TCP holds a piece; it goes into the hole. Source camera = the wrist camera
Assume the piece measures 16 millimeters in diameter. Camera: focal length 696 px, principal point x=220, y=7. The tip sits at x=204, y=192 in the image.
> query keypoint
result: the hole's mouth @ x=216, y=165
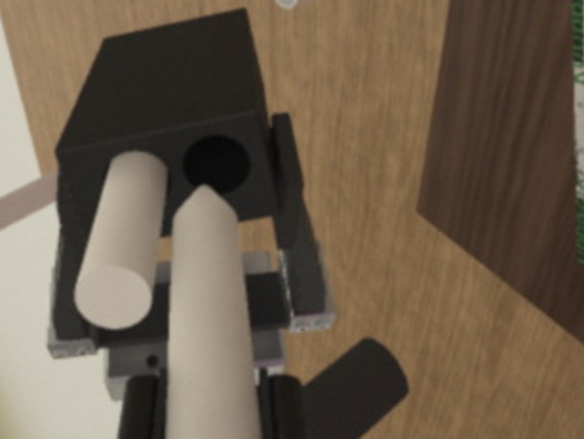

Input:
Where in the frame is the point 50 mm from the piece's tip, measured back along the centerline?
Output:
x=209, y=337
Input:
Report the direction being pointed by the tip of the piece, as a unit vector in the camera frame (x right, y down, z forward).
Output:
[-0.04, -0.32, 0.95]
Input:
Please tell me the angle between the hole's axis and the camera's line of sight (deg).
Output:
31 degrees
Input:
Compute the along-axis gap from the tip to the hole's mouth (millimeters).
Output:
3 mm
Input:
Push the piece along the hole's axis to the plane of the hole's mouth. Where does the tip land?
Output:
x=204, y=185
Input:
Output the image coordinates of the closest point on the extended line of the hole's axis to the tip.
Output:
x=216, y=171
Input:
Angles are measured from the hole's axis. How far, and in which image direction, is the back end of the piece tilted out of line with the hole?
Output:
3° to the right
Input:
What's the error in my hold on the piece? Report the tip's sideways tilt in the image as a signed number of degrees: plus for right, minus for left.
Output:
-3°
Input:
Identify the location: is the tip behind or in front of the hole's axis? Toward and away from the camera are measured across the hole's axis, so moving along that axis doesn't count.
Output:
Behind
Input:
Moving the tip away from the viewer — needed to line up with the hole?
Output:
No
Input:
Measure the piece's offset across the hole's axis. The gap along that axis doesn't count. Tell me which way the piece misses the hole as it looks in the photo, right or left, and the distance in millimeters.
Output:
Left, 3 millimeters
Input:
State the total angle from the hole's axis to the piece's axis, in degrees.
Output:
3 degrees
